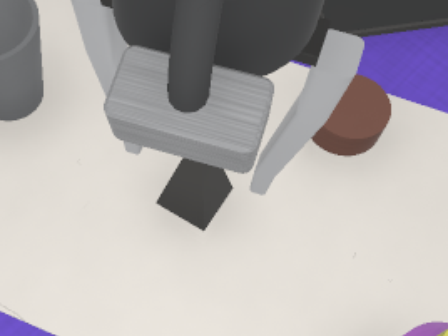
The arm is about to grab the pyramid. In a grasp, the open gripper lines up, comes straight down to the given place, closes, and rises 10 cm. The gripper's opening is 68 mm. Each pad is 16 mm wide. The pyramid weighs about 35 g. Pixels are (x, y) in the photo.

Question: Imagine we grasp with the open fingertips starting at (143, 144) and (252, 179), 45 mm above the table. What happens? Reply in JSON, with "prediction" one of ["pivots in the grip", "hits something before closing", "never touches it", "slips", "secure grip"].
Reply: {"prediction": "secure grip"}
